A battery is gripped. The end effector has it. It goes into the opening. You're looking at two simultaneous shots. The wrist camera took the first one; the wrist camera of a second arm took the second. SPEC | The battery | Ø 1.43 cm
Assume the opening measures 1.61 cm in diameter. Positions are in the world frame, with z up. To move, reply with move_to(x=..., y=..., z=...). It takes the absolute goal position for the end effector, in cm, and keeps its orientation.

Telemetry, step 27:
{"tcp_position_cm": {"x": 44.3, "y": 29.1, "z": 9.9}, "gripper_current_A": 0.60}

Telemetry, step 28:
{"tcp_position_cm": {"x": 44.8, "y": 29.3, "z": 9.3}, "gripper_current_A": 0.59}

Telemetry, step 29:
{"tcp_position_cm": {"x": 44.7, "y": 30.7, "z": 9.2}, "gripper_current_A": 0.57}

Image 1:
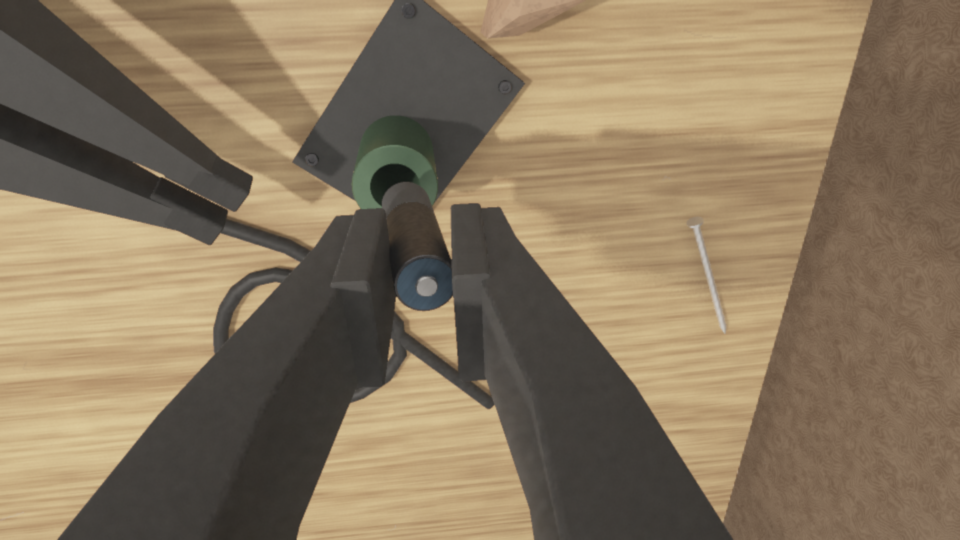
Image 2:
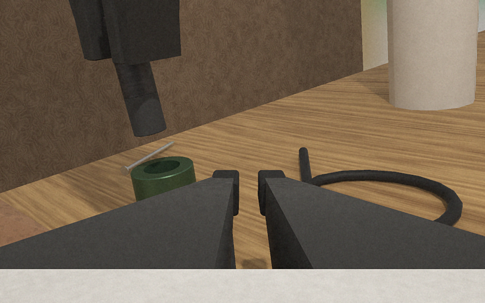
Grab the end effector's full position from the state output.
{"x": 44.7, "y": 30.7, "z": 9.2}
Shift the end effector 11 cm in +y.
move_to(x=44.7, y=41.7, z=9.2)
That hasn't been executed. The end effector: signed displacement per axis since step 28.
{"x": -0.1, "y": 1.4, "z": -0.1}
